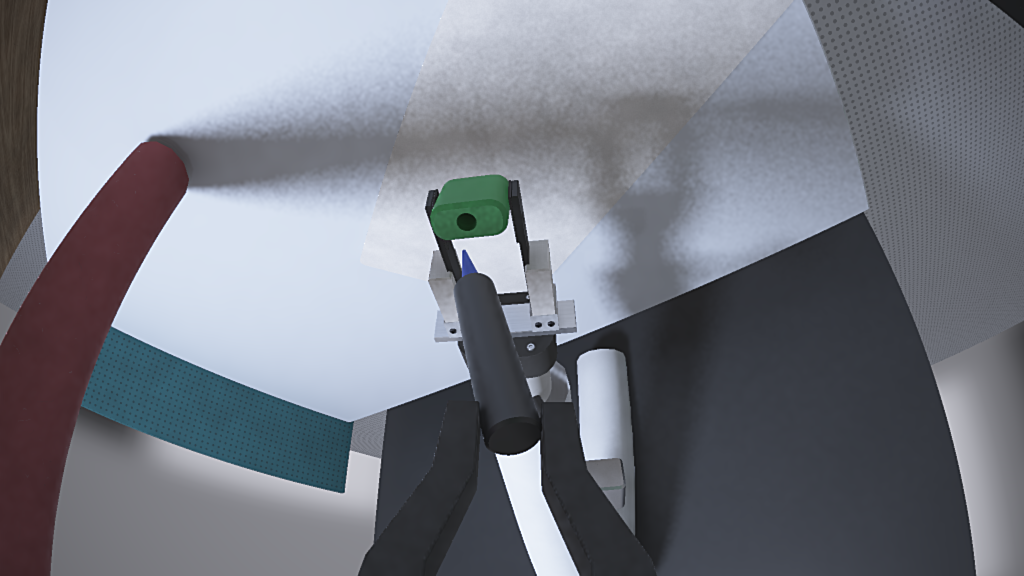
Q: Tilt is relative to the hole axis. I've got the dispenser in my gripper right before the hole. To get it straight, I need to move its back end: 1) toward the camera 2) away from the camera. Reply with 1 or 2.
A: 2
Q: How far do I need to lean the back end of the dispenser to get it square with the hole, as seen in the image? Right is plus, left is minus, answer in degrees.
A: -13.4°
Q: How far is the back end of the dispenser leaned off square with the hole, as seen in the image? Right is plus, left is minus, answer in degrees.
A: 13.4°
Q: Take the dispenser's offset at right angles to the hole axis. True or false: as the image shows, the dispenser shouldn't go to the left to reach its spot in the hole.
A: False
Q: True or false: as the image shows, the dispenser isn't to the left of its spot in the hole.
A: True
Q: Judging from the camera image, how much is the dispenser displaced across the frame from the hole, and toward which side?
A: 2.3 mm toward the right
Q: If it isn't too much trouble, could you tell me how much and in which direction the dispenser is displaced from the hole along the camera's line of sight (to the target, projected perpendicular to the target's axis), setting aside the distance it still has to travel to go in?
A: 3.0 mm away from the camera
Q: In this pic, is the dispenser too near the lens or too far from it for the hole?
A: Too far
